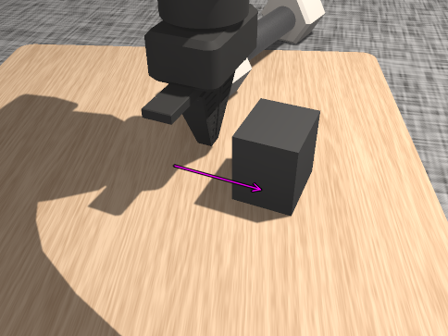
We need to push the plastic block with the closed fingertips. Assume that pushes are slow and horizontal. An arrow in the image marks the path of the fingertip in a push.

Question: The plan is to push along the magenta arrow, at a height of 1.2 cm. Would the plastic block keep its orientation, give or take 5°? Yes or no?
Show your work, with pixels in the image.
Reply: The push goes from (174, 165) to (260, 189).
In the image, it goes mostly right.
The center of mass is at (275, 155). Projected to the push's height, it's at (274, 168).
The push's line passes below the center of mass.
Pushing right, below the center of mass, turns it counterclockwise.
Answer: No
